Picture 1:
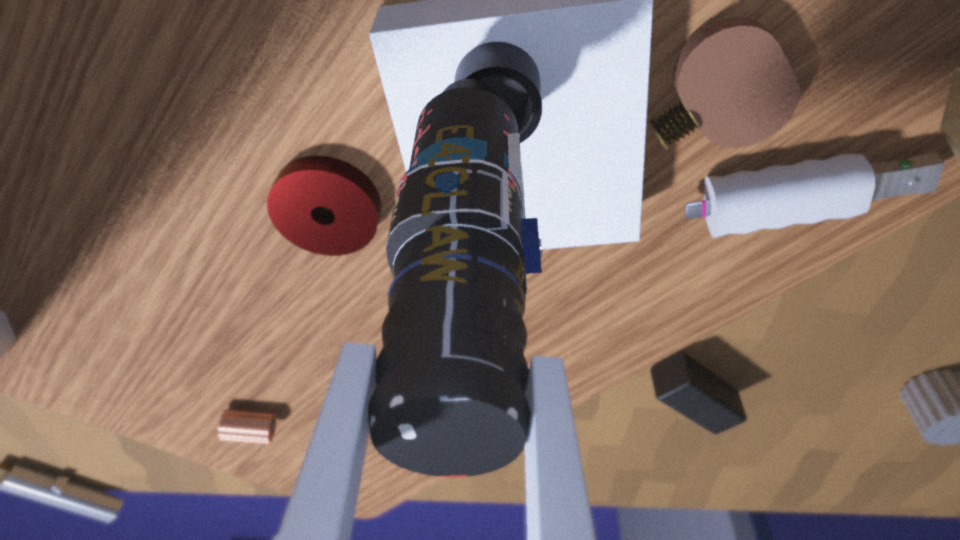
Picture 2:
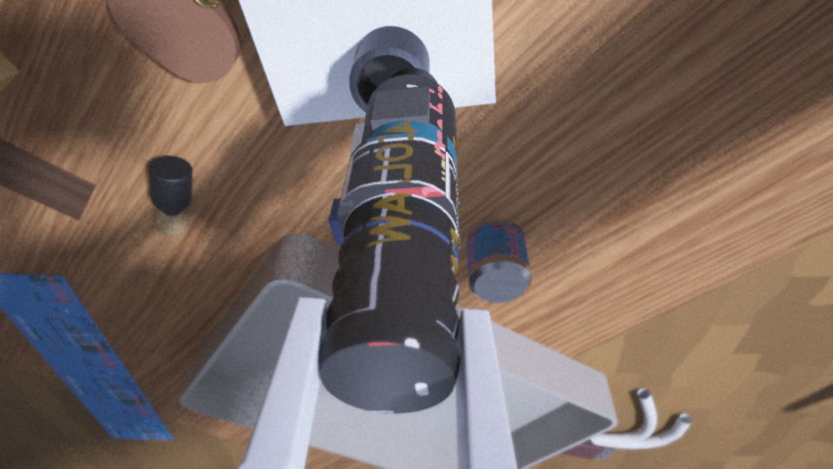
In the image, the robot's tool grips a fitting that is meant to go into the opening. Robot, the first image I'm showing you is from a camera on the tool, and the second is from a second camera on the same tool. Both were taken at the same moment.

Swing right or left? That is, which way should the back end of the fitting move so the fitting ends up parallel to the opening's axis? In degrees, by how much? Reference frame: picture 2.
right, 1°
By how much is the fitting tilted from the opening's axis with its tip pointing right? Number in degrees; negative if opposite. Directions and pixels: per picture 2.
1
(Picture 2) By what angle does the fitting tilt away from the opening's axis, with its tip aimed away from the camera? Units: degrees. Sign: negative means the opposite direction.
0
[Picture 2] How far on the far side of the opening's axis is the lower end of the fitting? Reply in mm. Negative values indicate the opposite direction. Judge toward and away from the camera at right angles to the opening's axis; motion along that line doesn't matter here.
0.5
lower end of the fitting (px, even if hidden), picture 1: (469, 106)
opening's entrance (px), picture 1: (496, 110)
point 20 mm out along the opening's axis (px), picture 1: (495, 158)
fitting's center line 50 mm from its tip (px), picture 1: (459, 252)
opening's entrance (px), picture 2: (389, 86)
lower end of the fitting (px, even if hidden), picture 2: (413, 91)
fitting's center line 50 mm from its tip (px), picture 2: (402, 217)
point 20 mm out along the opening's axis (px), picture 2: (383, 127)
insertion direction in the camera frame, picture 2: [0.03, -0.70, 0.72]
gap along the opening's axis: 0.6 mm
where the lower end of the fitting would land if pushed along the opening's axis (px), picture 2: (413, 90)
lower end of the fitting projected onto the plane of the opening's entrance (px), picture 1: (469, 105)
